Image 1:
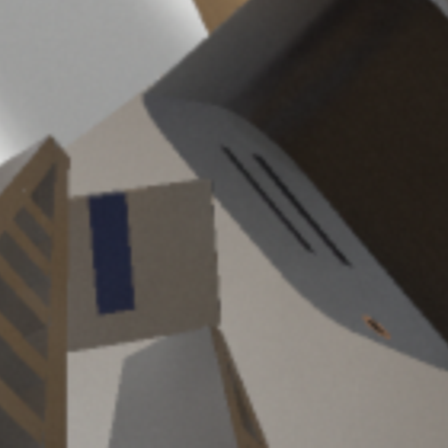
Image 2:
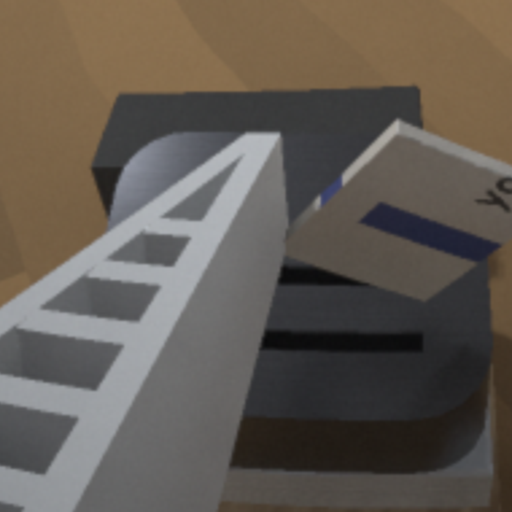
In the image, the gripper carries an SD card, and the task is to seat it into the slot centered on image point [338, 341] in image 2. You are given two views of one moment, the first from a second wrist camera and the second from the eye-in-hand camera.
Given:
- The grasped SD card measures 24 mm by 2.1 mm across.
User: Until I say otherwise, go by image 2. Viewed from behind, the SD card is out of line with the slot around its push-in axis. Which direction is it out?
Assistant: Clockwise
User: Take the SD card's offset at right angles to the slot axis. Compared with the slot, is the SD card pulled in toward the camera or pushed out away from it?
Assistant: Pushed out
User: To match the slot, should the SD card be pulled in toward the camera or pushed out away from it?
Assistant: Pulled in
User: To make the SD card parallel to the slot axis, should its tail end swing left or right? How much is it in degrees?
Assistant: 34° left
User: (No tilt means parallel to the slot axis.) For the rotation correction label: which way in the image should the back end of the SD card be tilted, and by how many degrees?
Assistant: Left, 34°
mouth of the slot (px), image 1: [303, 212]
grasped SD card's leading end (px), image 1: [214, 252]
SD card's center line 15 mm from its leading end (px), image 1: [120, 268]
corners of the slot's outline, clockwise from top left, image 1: [251, 154], [260, 156], [352, 266], [342, 263]
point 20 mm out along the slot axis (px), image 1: [209, 303]
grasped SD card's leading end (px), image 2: [352, 272]
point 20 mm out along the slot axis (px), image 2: [322, 283]
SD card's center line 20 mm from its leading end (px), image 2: [429, 208]
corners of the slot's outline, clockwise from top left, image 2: [257, 330], [422, 332], [422, 350], [256, 348]
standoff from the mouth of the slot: 13.3 mm
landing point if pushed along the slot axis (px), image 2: [360, 311]
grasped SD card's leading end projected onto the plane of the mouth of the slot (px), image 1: [275, 193]
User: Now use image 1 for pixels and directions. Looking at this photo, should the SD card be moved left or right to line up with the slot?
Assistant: It should be moved right.
